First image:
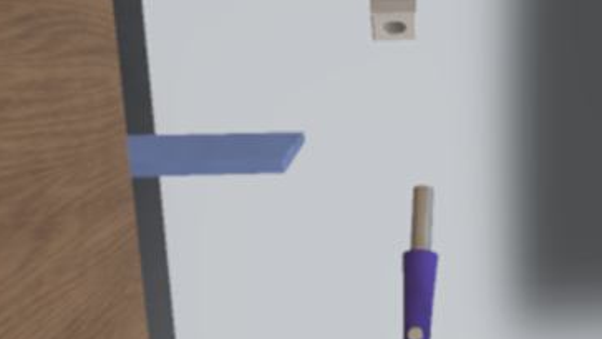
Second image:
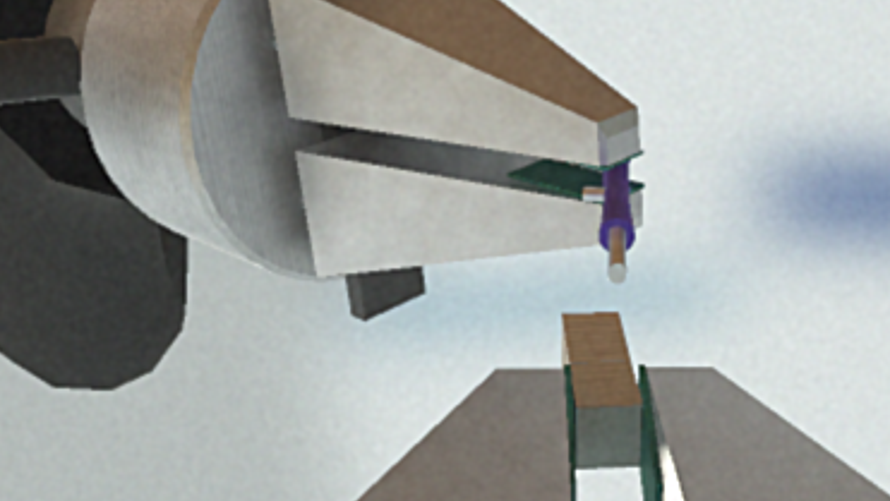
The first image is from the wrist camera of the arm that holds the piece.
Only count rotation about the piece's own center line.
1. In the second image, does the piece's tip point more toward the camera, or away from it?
Toward
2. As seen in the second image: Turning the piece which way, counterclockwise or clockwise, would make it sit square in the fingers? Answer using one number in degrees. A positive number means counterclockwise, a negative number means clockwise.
4.7
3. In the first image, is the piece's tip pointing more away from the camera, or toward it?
Away
